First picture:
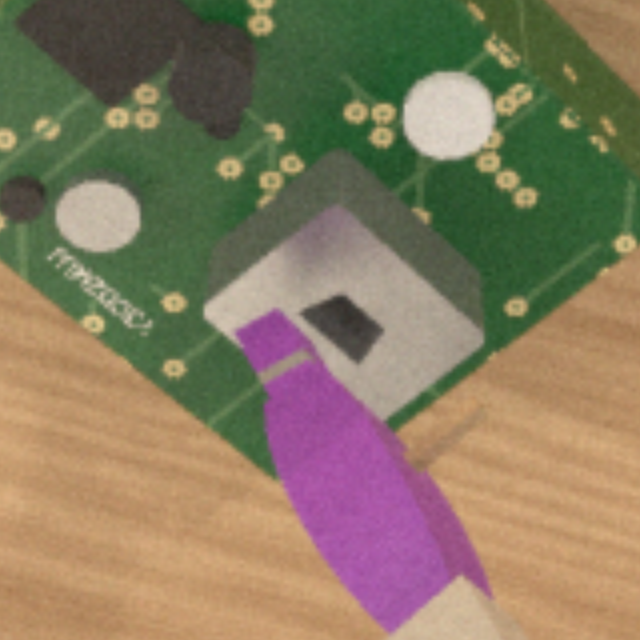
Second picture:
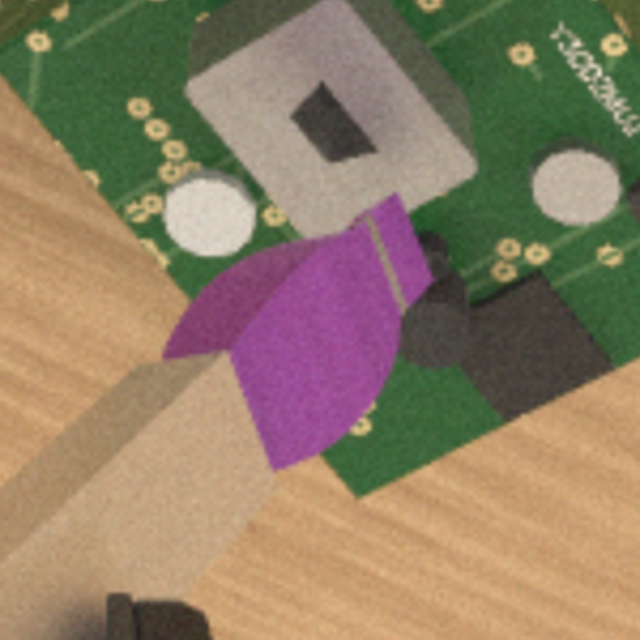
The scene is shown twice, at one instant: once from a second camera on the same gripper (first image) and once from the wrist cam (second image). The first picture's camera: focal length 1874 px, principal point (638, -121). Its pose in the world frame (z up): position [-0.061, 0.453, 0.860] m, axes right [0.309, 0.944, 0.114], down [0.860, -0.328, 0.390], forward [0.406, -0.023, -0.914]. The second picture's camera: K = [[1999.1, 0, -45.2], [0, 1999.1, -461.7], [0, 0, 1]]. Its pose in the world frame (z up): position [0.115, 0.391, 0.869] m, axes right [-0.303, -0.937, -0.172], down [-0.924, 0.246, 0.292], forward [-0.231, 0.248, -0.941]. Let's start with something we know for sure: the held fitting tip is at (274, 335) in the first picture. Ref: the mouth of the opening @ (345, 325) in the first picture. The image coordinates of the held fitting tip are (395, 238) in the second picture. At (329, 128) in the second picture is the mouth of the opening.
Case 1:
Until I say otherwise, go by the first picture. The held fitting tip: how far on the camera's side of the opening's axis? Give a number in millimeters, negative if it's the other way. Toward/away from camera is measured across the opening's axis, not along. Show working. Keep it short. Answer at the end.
The first picture: tip at (274, 335), opening at (345, 325)
The second picture: tip at (395, 238), opening at (329, 128)
Let g be the gap along the axis, d the offset away from the first picture's camera, and s the offset to the right in the first picture
s ≈ -5.6 mm
In the first picture it looks 0.9 mm out along the axis: 0.59 g + 0.81 d + 0.02 s = 0.9
In the second picture it looks 7.8 mm out along the axis: 0.55 g - 0.82 d - 0.16 s = 7.8
Solving: g = 6.9 mm, d = -3.8 mm
So: 3.8

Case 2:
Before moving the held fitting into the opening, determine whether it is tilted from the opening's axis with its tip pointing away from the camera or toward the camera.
Toward

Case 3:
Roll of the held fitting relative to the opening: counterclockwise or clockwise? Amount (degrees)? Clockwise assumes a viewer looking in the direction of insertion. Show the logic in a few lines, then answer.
Across its tip, its midline runs from (255, 351) to (292, 320)
Matched to the opening, that would run from (258, 352) to (290, 319)
So it's rolled about 10° clockwise
So: 10 deg clockwise

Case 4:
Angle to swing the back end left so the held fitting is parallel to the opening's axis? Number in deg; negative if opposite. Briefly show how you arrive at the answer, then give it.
Tip at (274, 335)
30 mm back along its center line: (443, 623)
If it were straight, that would be at (244, 623)
The difference has a component of 200.4 px right
At about 15.42 px/mm, that's 200.4 / 15.42 = 13.0 mm
Its back end leans asin(13.0 / 30) = 26° that way, so its tip points left
So: 26
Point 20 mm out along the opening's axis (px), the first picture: (337, 491)
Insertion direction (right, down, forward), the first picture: [-0.11, -0.39, 0.91]
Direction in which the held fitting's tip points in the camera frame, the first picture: [-0.52, -0.47, 0.72]
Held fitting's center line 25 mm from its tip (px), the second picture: (248, 384)
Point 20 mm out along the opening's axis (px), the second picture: (331, 292)
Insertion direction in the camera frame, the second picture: [0.17, -0.29, 0.94]
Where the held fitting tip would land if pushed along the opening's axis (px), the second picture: (392, 184)
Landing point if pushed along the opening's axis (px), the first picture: (279, 284)

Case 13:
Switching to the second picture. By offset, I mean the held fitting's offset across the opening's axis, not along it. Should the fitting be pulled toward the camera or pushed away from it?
pulled
